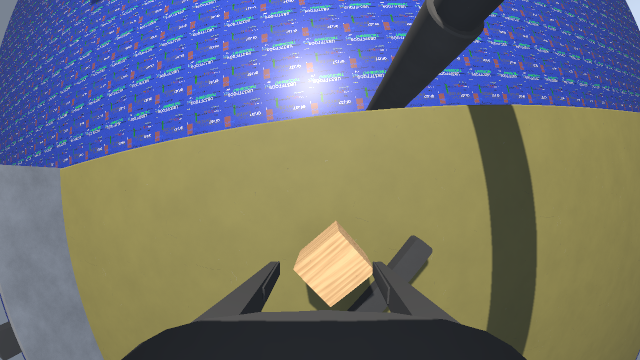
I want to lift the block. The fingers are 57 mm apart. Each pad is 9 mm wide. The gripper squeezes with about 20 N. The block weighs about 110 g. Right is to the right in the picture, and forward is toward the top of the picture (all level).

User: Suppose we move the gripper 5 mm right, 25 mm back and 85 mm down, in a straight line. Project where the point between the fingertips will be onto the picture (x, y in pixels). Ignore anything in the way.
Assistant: [331, 265]

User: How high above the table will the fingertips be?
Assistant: 52 mm

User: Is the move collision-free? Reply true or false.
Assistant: false

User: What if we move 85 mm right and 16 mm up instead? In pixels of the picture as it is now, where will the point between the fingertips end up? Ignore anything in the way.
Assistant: [465, 269]

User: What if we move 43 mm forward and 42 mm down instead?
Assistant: [326, 194]
